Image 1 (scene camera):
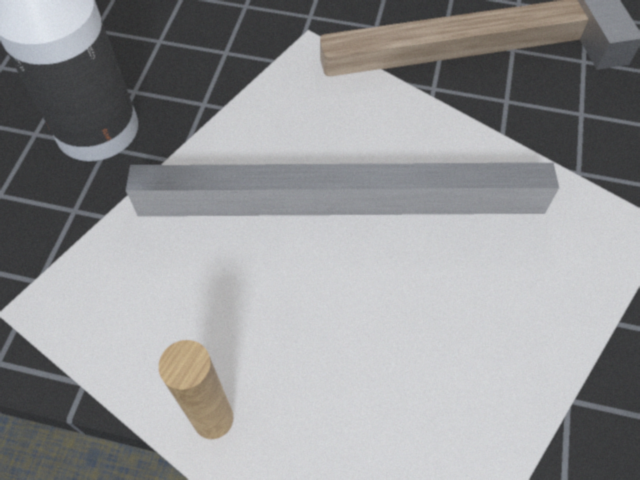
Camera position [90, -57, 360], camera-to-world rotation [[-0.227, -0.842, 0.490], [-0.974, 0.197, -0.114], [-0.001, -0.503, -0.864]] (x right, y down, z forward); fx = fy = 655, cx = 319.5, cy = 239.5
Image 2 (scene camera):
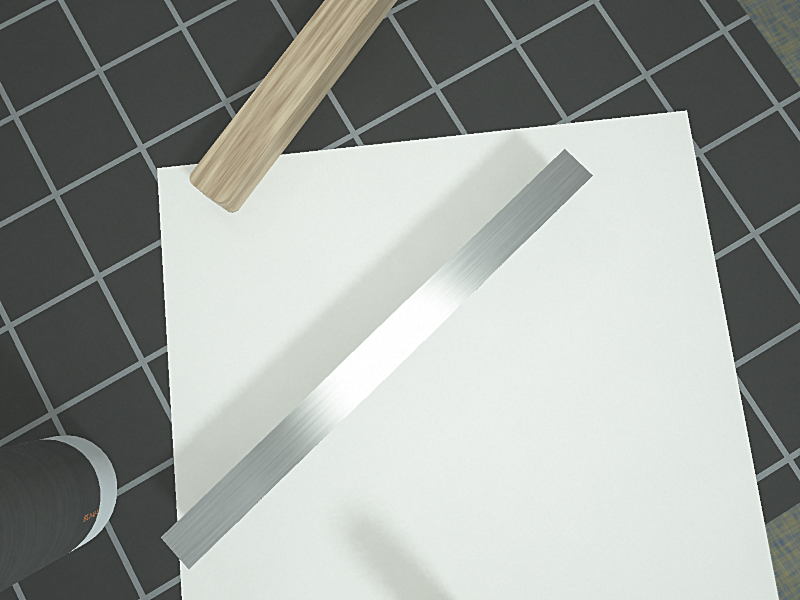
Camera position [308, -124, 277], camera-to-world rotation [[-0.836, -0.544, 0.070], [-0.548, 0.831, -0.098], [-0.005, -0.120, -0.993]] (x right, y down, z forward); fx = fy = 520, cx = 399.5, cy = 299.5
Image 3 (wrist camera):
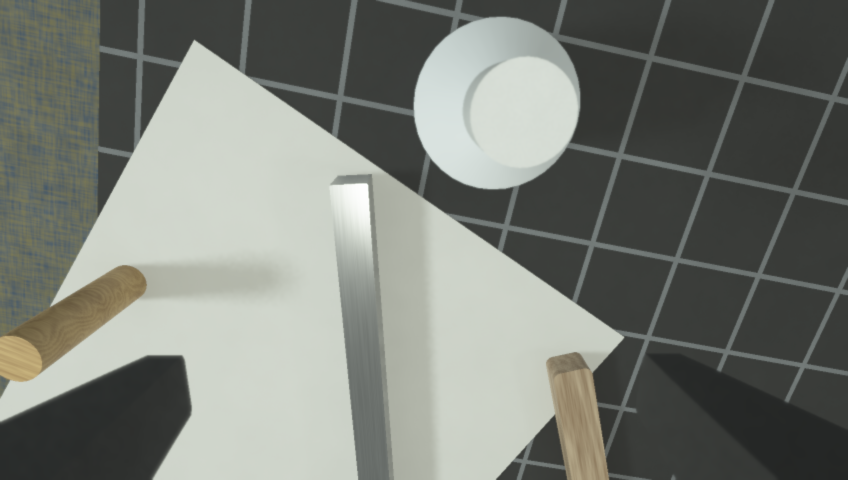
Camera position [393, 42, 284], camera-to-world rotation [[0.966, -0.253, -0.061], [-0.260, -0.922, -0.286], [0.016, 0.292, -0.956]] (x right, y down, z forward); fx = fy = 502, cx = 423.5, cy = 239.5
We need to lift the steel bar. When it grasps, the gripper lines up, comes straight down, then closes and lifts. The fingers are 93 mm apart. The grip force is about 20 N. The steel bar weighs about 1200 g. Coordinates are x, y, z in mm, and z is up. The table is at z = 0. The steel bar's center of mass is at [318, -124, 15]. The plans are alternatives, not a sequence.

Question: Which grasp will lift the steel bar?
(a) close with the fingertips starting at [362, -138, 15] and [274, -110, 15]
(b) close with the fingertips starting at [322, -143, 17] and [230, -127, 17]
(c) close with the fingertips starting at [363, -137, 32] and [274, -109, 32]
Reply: (a)

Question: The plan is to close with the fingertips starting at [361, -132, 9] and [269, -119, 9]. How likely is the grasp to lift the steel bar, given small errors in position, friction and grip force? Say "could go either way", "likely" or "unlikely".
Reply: likely
